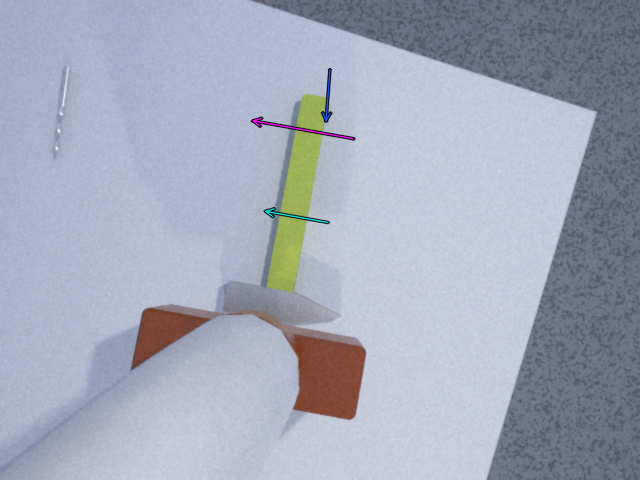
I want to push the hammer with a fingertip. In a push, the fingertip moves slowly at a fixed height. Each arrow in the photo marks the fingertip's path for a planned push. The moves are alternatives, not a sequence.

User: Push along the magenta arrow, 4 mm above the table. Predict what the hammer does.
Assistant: It slides, and turns counterclockwise by about 30° (seen from above).

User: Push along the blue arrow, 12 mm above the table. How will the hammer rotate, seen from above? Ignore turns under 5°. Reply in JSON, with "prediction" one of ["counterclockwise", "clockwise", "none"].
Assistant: {"prediction": "none"}

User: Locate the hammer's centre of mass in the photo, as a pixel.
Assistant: [276, 292]
